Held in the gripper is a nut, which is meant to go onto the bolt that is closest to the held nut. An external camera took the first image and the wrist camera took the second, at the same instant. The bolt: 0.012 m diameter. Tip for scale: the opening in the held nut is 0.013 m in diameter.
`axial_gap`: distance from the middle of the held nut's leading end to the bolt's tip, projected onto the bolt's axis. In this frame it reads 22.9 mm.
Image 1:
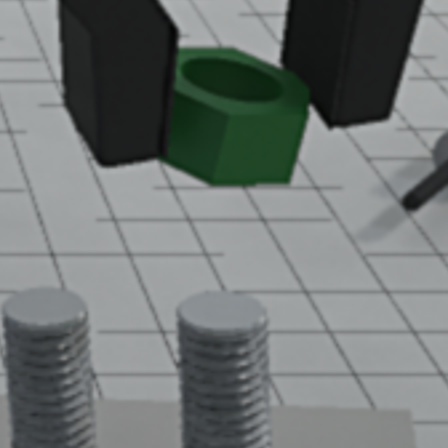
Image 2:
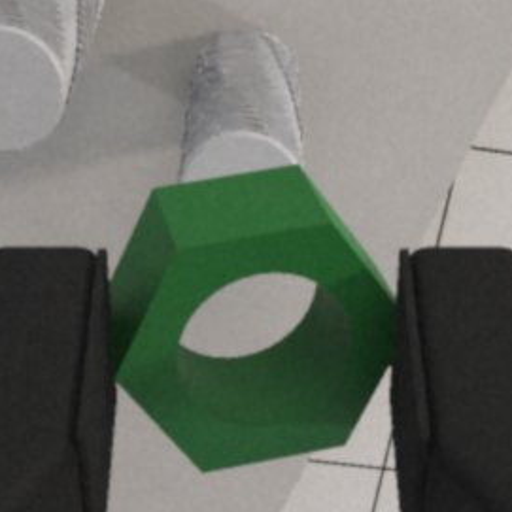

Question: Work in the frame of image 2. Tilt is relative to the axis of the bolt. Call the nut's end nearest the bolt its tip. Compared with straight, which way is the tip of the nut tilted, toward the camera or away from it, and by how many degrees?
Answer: Toward the camera, 7°
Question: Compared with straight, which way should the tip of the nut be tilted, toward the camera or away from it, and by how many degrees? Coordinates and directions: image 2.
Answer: Away from the camera, 7°
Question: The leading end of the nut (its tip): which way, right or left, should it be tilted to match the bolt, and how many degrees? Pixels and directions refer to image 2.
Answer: Right, 13°
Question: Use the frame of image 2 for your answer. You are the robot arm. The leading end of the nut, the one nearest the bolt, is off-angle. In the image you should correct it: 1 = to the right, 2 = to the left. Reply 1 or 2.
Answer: 1
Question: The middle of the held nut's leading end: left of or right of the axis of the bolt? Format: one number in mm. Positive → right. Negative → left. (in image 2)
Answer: 0
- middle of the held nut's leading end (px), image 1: (213, 150)
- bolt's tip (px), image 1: (221, 309)
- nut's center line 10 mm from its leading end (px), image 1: (231, 80)
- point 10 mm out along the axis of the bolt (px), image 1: (219, 241)
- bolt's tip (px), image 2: (241, 194)
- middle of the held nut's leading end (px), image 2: (235, 285)
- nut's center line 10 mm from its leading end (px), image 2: (264, 350)
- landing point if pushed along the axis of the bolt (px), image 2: (238, 191)
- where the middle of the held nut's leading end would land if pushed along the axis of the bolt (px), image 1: (218, 308)
